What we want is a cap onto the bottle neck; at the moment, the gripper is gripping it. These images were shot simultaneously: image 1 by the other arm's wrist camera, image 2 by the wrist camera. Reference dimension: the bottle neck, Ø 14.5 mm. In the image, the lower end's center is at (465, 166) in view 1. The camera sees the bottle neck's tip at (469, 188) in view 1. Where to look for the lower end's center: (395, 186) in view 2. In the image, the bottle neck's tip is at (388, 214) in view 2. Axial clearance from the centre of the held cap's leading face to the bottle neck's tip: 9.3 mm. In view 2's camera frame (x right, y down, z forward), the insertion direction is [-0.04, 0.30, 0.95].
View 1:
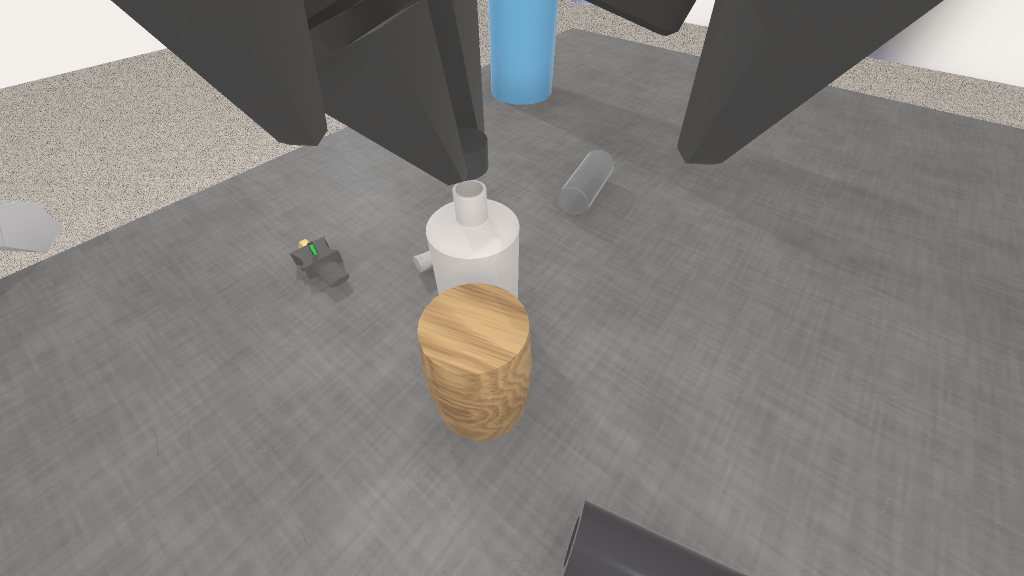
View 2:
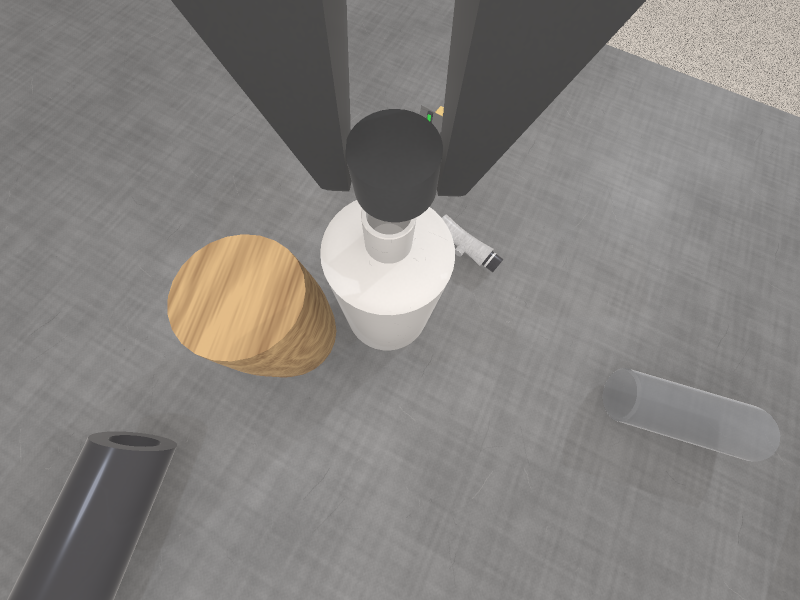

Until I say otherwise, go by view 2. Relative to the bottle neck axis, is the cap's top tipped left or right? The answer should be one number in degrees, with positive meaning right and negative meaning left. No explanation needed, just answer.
-3
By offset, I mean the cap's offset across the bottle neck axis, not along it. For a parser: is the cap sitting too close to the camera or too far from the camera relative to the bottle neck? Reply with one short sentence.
It is too far from the camera.
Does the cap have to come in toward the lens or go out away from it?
in
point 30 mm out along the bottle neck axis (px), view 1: (462, 118)
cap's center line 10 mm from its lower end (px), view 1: (463, 144)
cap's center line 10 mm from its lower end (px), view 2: (394, 155)
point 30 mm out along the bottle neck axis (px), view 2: (390, 111)
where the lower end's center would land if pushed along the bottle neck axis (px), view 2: (394, 209)
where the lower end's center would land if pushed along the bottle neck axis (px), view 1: (466, 186)
